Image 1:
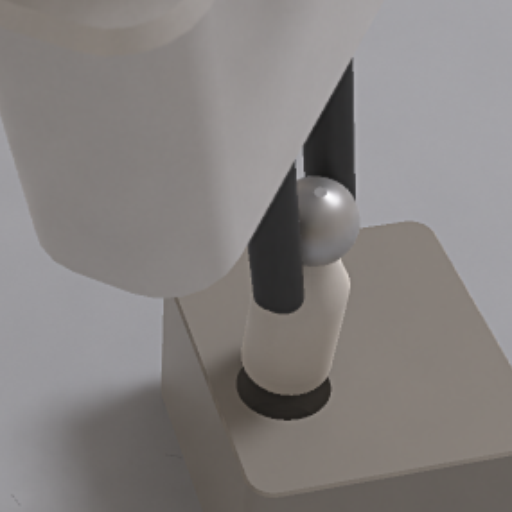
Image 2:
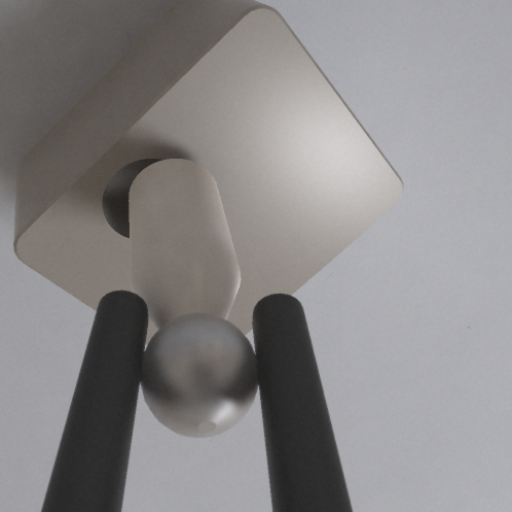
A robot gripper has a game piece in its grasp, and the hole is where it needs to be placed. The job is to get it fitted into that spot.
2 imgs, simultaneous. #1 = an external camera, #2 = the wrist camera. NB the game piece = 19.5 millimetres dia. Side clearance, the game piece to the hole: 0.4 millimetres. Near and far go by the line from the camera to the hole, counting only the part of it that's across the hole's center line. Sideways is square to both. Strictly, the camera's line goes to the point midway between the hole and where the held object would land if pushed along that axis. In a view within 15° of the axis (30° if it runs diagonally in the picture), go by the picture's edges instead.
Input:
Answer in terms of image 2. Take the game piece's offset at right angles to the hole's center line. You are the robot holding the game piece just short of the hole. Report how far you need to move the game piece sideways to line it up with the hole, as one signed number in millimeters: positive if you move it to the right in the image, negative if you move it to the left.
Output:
-5.5 mm

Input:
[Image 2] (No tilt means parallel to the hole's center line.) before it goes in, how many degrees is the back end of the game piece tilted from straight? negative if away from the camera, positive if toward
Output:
-3.2°

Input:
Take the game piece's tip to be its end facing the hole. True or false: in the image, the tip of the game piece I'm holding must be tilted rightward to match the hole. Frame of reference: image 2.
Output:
False

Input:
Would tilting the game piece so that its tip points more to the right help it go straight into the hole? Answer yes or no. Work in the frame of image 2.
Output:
no
